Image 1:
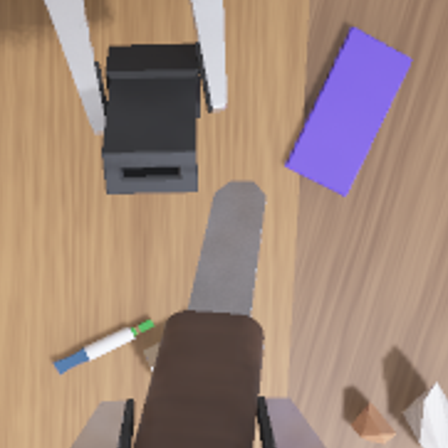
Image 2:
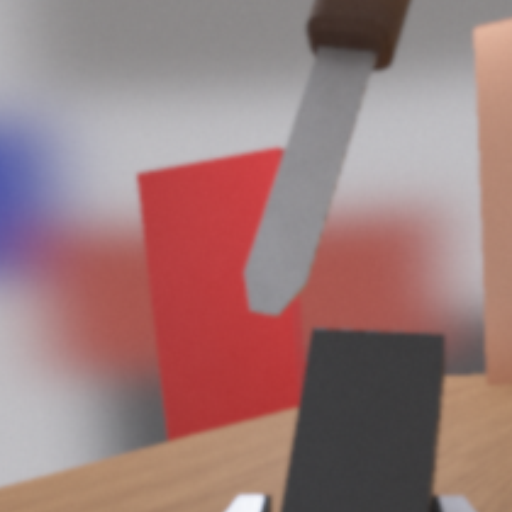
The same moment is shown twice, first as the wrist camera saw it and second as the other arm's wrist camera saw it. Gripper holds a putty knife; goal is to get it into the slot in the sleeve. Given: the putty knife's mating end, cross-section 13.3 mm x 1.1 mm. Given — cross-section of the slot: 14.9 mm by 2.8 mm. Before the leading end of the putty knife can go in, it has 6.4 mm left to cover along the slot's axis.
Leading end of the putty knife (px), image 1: [242, 181]
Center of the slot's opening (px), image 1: [150, 173]
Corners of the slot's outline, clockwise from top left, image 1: [122, 170], [178, 168], [178, 177], [123, 178]
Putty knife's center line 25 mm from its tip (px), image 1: [234, 230]
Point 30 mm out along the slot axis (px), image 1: [147, 242]
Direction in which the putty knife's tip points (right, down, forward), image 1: [0.13, -0.64, 0.76]
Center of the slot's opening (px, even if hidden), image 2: [380, 348]
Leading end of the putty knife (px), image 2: [264, 313]
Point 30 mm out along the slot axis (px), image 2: [397, 227]
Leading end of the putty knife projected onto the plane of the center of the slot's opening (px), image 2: [258, 339]
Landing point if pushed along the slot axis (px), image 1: [241, 168]
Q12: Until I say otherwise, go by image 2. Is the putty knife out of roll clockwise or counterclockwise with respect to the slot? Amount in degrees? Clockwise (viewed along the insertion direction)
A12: 0 degrees
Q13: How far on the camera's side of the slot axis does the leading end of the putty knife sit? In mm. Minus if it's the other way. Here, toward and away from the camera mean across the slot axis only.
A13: -5
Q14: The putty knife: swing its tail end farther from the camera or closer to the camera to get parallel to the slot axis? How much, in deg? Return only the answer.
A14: 8 degrees farther
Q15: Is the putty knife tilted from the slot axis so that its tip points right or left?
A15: Left
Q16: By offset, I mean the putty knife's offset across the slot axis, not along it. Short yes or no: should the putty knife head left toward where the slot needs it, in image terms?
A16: No
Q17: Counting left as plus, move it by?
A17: -24 mm
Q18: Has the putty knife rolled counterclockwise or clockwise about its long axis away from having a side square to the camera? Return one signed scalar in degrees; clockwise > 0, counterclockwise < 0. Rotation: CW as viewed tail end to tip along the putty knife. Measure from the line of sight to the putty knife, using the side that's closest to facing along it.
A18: 22
